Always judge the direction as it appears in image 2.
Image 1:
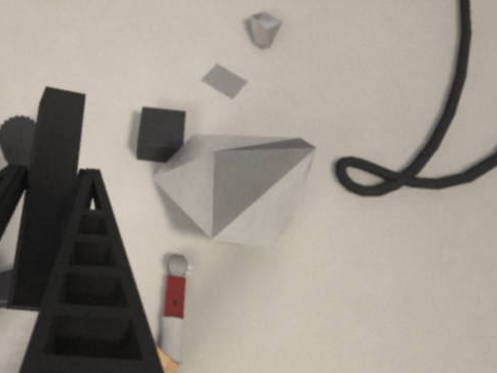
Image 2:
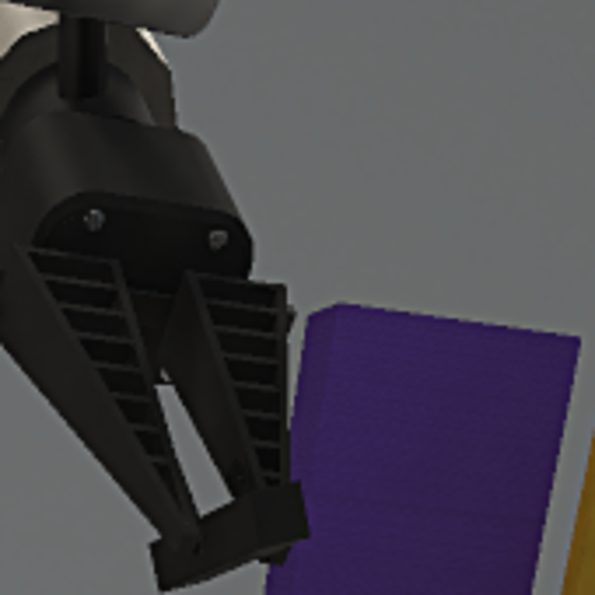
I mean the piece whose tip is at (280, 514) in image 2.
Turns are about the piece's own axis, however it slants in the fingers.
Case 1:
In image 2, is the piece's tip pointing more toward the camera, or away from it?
toward
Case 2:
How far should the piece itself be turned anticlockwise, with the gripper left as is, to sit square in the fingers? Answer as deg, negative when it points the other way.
-19
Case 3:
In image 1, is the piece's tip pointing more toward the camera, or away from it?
away
